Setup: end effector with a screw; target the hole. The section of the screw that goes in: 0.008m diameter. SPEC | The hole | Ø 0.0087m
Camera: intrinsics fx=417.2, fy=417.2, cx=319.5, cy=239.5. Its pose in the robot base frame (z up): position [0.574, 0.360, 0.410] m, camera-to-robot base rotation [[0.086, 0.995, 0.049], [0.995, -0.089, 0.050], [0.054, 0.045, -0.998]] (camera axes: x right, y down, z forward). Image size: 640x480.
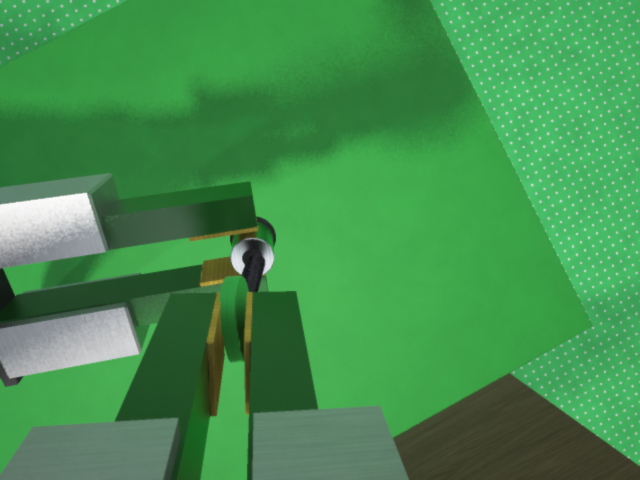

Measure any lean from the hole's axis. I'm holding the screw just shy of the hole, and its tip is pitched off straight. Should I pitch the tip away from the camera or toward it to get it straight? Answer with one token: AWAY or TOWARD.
AWAY
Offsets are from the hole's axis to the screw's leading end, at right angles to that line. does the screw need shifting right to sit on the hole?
no
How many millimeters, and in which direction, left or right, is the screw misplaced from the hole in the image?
2 mm, right
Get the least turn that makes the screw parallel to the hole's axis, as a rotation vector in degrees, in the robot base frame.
[-8, -3, 3]
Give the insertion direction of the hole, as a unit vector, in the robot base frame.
[-0.35, -0.05, -0.94]
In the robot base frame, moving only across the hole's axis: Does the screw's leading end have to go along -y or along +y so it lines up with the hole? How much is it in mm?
2 mm -y
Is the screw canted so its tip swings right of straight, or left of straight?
Right
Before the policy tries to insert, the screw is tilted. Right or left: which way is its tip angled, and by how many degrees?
Right, 9 degrees
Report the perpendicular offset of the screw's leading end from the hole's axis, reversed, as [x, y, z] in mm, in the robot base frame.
[-0.1, -1.5, 0.1]
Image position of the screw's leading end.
[256, 261]
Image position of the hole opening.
[252, 258]
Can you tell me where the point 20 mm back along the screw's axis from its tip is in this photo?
[247, 288]
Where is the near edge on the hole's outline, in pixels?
[252, 248]
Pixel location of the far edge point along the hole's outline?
[252, 267]
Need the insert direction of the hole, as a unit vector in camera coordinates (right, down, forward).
[-0.13, -0.38, 0.91]
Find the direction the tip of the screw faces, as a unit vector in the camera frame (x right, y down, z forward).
[0.02, -0.45, 0.89]
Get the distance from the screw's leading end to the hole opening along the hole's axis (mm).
3
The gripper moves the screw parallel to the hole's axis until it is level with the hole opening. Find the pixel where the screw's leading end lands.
[256, 258]
